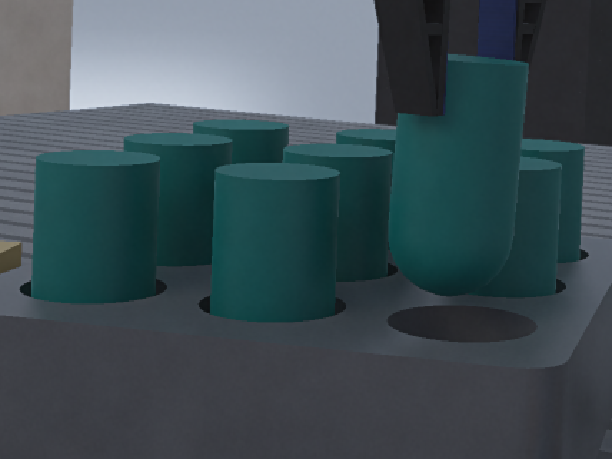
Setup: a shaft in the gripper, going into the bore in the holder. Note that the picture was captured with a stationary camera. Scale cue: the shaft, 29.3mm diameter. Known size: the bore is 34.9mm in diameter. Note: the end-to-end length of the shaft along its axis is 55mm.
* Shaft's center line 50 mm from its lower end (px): (463, 80)
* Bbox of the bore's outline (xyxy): [387, 305, 537, 342]
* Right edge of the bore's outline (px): (537, 326)
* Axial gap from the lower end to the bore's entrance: 5.9 mm
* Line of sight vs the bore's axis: 76°

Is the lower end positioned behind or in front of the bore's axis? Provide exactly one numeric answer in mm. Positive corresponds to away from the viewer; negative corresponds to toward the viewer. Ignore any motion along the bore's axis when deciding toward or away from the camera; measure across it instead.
3.4

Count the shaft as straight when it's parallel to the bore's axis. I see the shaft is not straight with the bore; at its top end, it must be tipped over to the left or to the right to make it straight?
It must be tipped to the left.

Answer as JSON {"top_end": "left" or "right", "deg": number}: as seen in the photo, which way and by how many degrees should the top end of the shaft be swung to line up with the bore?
{"top_end": "left", "deg": 2}
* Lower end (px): (445, 293)
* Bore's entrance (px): (462, 322)
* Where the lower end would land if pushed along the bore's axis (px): (444, 318)
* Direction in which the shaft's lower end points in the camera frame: [-0.09, 1.00, 0.04]
